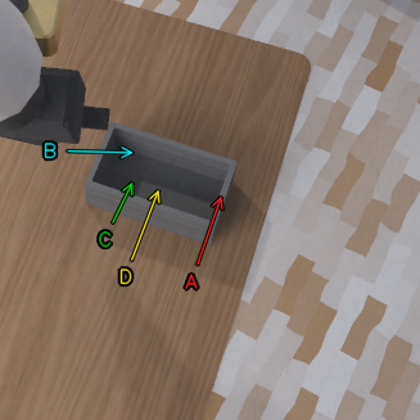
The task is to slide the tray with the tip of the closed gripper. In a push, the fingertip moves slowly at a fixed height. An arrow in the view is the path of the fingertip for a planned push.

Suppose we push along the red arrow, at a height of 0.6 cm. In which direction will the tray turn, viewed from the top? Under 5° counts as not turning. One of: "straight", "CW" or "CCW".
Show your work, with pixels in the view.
The push goes from (197, 264) to (220, 197).
In the view, it goes mostly up.
The center of mass is at (160, 184).
The push's line passes right of the center of mass.
Pushing up, right of the center of mass, turns it counterclockwise.
Answer: CCW
